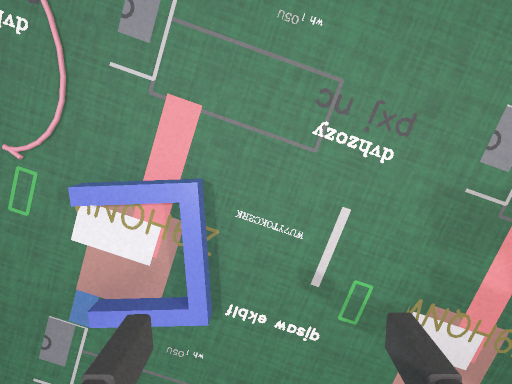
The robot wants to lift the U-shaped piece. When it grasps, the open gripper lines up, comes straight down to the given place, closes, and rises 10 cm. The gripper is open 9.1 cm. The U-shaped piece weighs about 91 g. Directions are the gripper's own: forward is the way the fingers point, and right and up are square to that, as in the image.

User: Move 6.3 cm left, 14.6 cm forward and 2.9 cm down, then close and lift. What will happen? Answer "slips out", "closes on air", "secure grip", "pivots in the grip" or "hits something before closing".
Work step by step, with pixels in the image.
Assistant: Open fingertips: [140, 258] and [246, 257]
Their height above the table: 1.5 cm
Way in: clear.
The fingers overlap it by 0.6 cm from their tips.
Width at the pads: 1.5 cm
Once gripped, the pads press on it head-on.
Weight: about 91 g
Center of mass: [161, 253], 3.1 cm horizontally from the middle of where it's gripped
The pads can hold that.
Answer: secure grip

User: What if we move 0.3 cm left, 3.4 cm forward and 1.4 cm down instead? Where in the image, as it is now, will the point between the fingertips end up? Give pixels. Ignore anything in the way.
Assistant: [262, 314]

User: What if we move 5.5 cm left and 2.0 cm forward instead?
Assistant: [146, 305]

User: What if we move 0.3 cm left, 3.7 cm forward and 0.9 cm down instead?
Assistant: [260, 303]

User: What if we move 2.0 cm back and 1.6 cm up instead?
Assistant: [267, 324]

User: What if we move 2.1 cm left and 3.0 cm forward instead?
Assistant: [224, 294]

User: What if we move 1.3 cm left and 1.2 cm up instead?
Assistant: [232, 303]

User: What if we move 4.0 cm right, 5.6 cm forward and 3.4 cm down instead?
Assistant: [336, 324]

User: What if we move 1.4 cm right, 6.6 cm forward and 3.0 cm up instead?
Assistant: [290, 213]
